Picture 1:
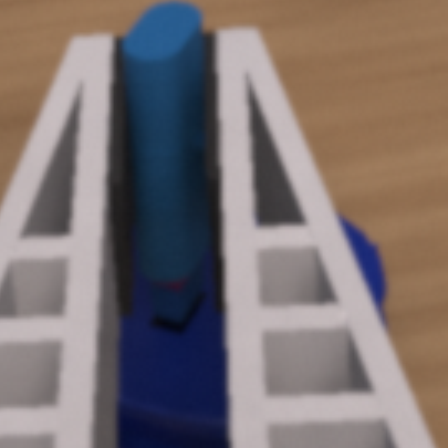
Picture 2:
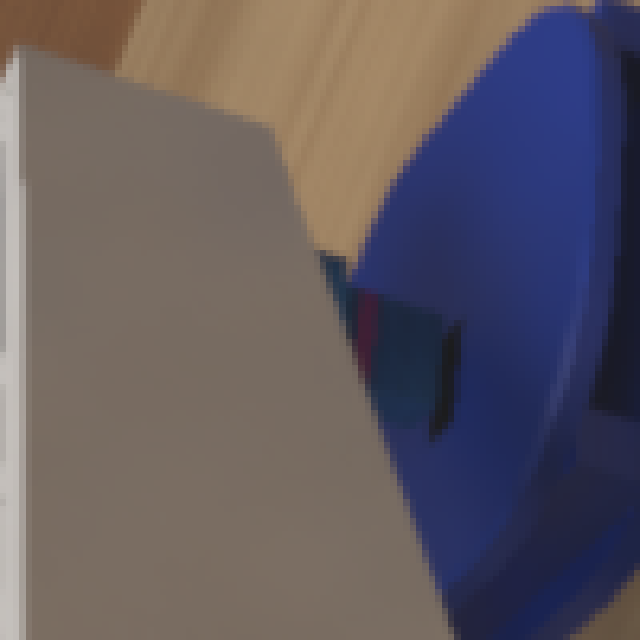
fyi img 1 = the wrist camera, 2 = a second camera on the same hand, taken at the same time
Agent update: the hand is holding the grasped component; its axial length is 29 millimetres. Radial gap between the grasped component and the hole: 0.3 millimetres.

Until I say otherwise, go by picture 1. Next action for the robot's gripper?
It's lined up and straight, so guide it straight in.
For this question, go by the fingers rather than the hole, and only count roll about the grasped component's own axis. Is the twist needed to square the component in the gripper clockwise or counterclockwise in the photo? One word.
counterclockwise
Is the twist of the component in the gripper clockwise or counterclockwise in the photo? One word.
clockwise
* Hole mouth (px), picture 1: [178, 309]
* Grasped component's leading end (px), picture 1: [179, 300]
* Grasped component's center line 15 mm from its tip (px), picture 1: [171, 166]
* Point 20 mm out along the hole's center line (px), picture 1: [166, 129]
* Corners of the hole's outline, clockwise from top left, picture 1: [174, 284], [208, 293], [182, 335], [147, 325]
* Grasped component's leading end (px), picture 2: [429, 373]
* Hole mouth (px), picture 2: [445, 380]
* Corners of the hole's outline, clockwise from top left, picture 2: [463, 315], [454, 418], [428, 446], [437, 344]
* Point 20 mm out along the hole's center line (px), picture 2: [87, 266]
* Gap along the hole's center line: 1.0 mm
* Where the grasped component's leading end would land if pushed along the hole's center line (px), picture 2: [446, 378]
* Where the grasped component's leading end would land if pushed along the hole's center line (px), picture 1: [179, 308]
